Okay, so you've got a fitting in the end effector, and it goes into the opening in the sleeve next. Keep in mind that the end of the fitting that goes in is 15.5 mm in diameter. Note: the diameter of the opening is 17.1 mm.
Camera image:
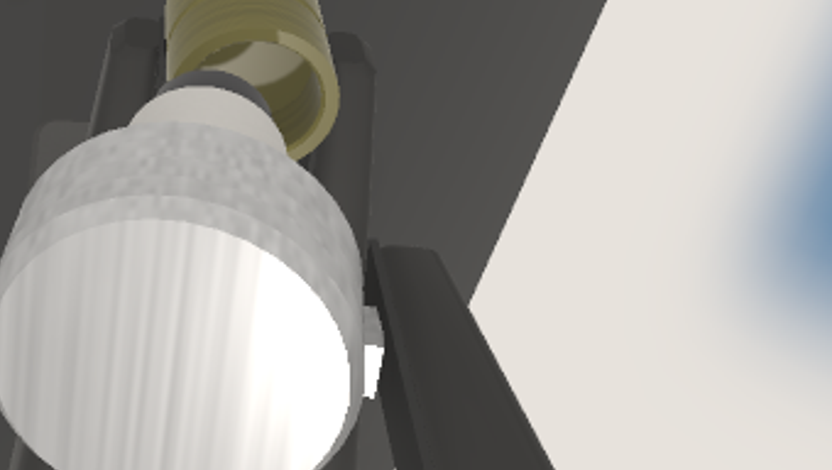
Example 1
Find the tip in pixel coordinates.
[210, 122]
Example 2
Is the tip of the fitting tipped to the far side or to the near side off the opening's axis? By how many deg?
6° to the far side
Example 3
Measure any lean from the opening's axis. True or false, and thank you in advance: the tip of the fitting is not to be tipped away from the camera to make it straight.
True
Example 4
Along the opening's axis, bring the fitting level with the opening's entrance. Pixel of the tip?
[209, 107]
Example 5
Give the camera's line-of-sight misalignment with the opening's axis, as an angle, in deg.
34
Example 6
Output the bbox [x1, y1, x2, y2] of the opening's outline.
[185, 43, 321, 157]
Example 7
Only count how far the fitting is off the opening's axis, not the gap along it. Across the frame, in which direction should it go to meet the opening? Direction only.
right
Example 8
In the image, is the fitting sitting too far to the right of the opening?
No
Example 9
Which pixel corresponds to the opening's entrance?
[253, 102]
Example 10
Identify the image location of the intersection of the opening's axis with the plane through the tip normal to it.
[255, 116]
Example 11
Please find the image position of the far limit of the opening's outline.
[258, 157]
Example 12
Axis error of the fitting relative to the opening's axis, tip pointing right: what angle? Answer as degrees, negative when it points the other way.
7
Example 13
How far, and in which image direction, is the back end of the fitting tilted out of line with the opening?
7° to the left
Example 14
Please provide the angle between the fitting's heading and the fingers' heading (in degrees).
9
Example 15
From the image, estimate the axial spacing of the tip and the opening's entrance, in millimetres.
3.2
